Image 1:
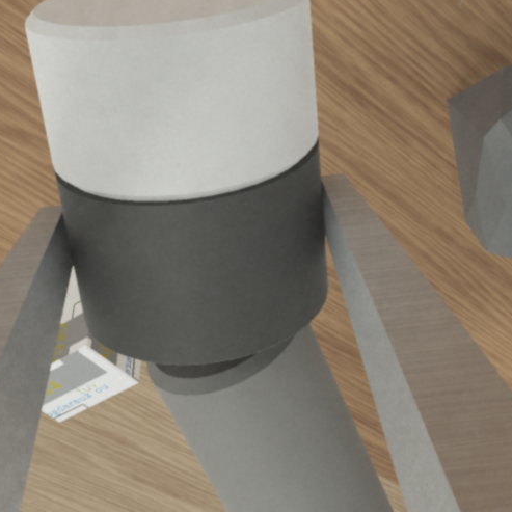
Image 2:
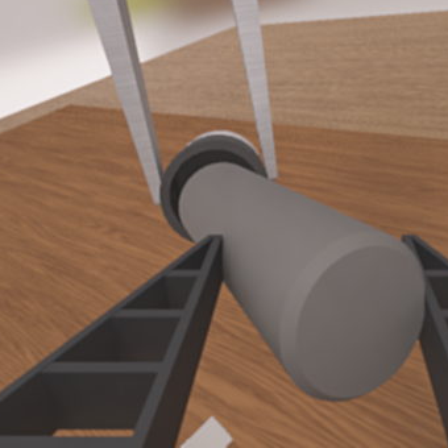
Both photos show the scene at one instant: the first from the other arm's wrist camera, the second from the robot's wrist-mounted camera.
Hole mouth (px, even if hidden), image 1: x=206, y=294
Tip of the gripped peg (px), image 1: x=219, y=325
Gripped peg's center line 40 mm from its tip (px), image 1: x=293, y=472
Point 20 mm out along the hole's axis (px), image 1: x=218, y=386
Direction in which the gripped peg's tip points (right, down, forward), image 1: [-0.36, -0.82, -0.45]
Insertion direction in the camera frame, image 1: [-0.09, -0.91, -0.41]
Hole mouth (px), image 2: x=216, y=193
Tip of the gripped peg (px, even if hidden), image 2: x=220, y=202
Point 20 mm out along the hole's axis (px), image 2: x=213, y=206
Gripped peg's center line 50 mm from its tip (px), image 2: x=267, y=241
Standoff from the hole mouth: 8.0 mm
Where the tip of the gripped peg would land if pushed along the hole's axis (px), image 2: x=220, y=197
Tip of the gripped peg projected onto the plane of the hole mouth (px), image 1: x=214, y=288
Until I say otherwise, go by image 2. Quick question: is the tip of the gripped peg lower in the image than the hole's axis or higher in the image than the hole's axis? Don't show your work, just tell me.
Lower
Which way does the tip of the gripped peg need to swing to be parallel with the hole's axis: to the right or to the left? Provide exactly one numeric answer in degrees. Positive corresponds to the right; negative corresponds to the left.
17
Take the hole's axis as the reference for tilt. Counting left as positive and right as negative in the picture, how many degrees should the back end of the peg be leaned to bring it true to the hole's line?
17°
